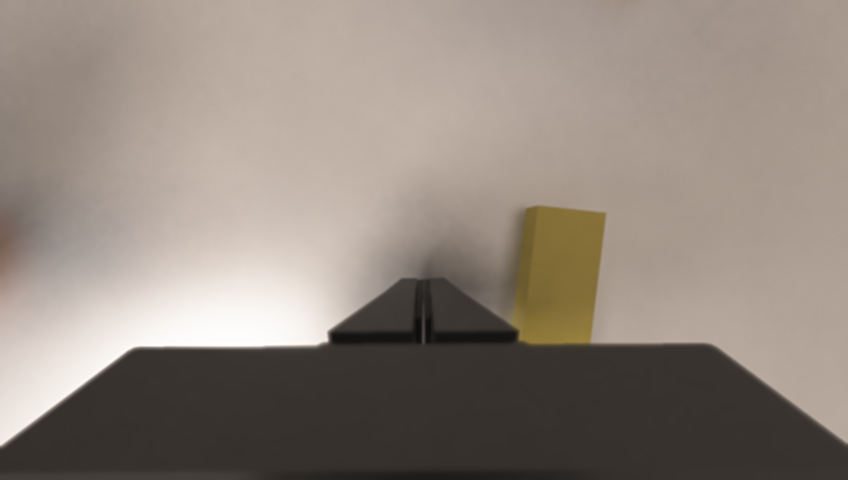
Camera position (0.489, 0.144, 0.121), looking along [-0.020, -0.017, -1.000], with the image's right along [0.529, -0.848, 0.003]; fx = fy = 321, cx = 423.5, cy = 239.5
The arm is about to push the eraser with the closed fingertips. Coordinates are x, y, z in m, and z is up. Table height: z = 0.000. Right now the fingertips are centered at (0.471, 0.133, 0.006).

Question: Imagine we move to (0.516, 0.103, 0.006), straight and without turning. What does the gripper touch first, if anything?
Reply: The eraser

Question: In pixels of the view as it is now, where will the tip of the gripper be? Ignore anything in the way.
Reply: (560, 227)

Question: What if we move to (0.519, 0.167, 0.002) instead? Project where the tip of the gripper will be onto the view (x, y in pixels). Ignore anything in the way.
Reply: (414, 127)
